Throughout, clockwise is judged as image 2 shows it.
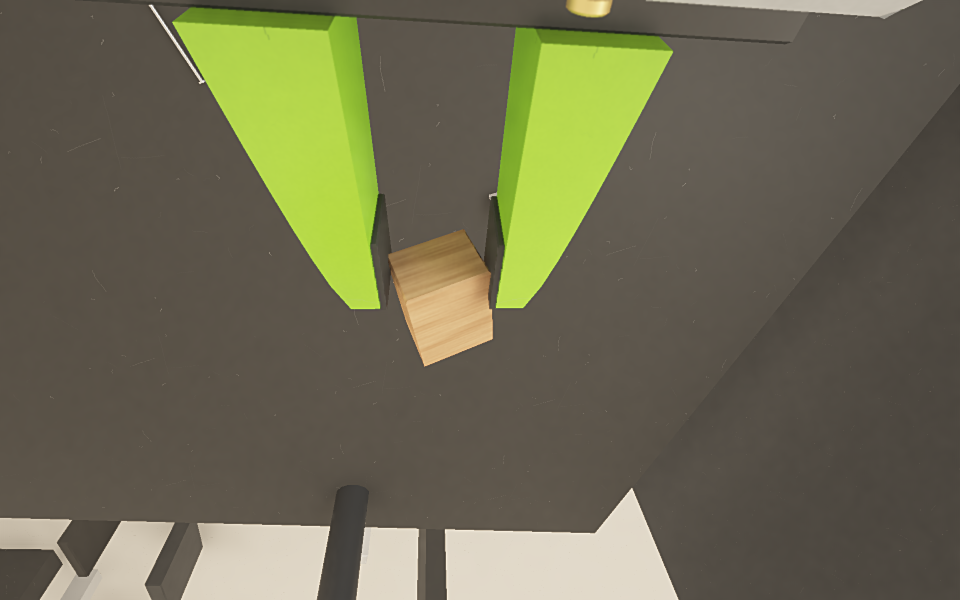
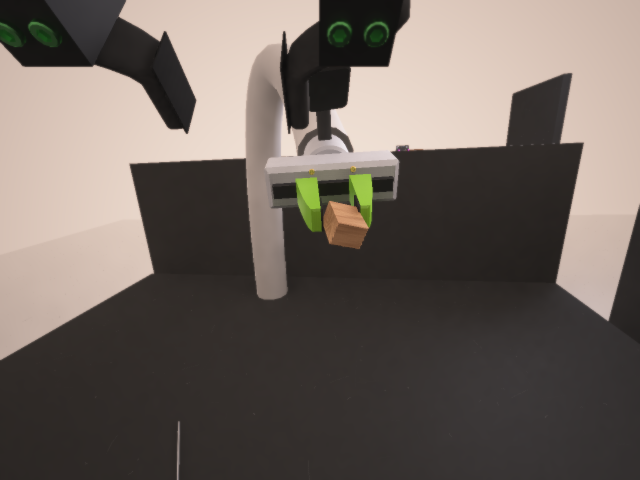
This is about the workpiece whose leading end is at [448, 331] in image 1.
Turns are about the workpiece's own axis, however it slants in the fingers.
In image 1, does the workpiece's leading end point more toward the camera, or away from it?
away
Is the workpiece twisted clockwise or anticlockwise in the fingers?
clockwise
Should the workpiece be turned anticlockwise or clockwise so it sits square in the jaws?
anticlockwise
